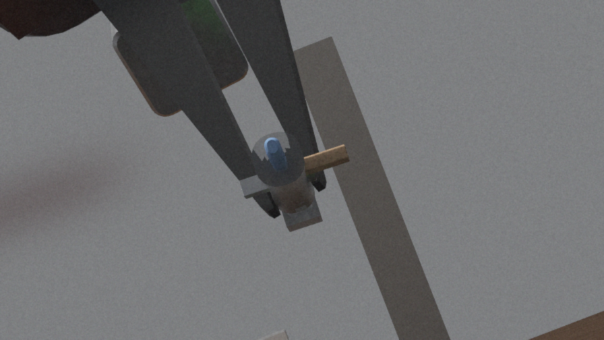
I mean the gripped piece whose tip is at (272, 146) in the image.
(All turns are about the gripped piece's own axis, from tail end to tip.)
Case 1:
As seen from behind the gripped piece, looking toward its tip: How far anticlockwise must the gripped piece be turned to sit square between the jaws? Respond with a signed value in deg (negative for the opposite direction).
-11.3

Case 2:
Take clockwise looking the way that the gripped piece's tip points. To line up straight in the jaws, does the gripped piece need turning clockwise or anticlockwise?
clockwise

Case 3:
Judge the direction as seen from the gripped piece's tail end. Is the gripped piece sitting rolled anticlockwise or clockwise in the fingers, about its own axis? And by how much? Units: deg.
anticlockwise, 11.3°
